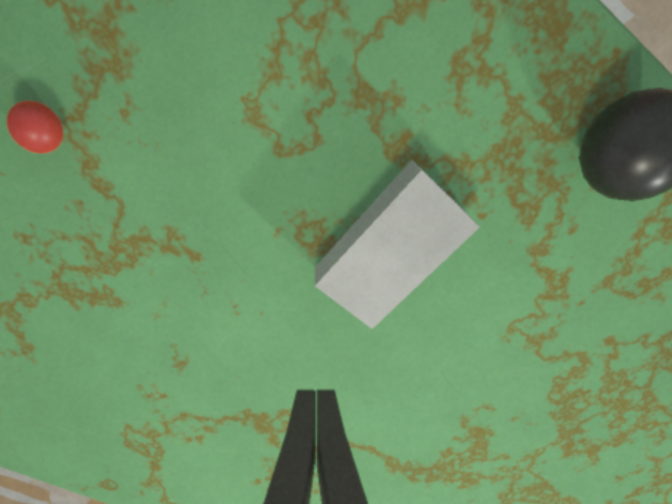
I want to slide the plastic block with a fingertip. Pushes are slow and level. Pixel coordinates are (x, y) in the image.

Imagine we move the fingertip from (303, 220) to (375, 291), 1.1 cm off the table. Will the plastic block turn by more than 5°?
Yes
